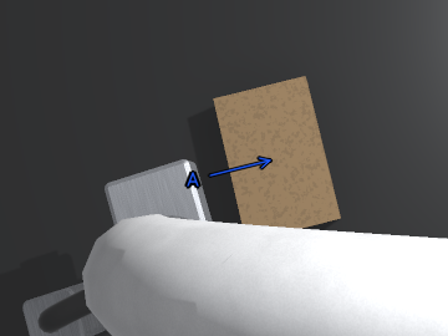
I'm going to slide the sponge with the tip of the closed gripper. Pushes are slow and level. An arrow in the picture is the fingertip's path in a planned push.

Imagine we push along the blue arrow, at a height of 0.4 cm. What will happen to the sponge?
It slides along with almost no turn.
